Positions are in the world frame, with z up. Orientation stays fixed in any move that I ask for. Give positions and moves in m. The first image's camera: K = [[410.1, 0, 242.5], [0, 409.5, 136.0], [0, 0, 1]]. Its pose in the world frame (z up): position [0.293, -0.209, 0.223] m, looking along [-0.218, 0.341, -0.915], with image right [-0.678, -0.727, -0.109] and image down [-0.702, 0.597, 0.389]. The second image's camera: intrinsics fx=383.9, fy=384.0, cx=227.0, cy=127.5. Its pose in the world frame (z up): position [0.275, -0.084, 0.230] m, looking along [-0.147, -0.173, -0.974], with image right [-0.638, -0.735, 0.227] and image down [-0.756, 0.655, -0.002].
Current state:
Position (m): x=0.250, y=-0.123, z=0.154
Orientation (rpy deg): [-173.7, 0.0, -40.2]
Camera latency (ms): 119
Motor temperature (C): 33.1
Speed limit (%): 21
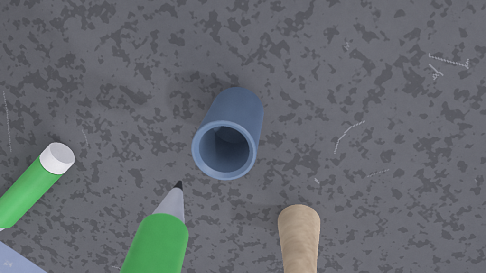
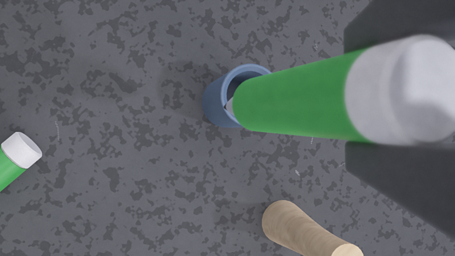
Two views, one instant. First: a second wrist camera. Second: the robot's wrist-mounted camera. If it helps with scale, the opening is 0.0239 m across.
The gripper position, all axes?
x=0.250, y=-0.123, z=0.154
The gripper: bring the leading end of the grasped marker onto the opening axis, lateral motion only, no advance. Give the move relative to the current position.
x=-0.006, y=-0.017, z=0.000
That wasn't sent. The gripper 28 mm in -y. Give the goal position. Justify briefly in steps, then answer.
Now at x=0.250, y=-0.123, z=0.154
Move by x=0.000, y=-0.028, z=0.000
x: 0.250 + 0.000 = 0.250
y: -0.123 - 0.028 = -0.151
z: 0.154 + 0.000 = 0.154
Final answer: x=0.250, y=-0.151, z=0.154
